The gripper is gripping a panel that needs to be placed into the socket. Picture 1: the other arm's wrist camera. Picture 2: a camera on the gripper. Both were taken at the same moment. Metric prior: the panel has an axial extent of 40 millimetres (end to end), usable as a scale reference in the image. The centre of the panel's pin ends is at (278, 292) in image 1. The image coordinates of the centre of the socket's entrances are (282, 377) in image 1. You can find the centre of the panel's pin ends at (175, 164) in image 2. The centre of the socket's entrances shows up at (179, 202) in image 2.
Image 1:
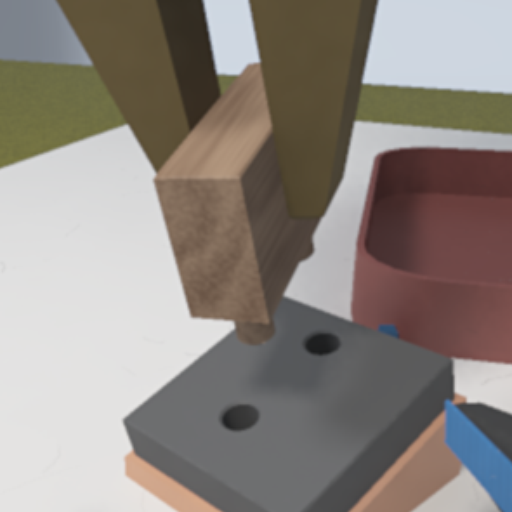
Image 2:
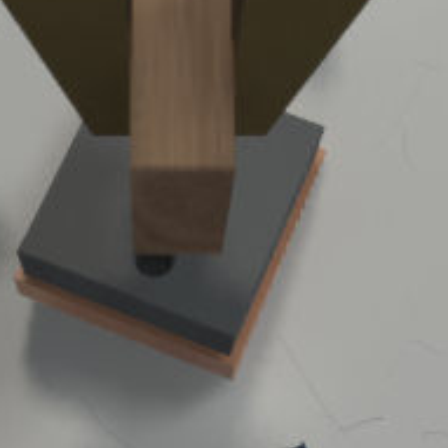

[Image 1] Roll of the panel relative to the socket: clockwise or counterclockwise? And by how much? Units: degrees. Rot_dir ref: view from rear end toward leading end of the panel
23.0° counterclockwise
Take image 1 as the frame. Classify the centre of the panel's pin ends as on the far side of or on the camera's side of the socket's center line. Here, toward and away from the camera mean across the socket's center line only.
Far side
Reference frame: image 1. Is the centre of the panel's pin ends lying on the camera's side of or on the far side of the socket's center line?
Far side
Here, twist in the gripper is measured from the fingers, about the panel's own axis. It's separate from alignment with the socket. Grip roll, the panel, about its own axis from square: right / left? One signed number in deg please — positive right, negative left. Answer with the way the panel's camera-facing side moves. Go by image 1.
0.0
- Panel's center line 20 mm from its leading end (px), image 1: (262, 208)
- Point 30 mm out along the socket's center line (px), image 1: (260, 265)
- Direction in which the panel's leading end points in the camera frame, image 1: [0.22, 0.79, 0.58]
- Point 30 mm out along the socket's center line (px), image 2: (183, 122)
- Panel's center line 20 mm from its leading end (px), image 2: (178, 103)
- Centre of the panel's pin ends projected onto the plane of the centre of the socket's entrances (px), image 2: (173, 215)
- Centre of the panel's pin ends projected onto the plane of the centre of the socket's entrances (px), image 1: (292, 368)
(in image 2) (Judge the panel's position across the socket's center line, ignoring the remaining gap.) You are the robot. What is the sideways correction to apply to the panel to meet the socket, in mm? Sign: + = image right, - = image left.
+1 mm
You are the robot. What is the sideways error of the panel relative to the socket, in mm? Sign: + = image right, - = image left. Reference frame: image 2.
-1 mm
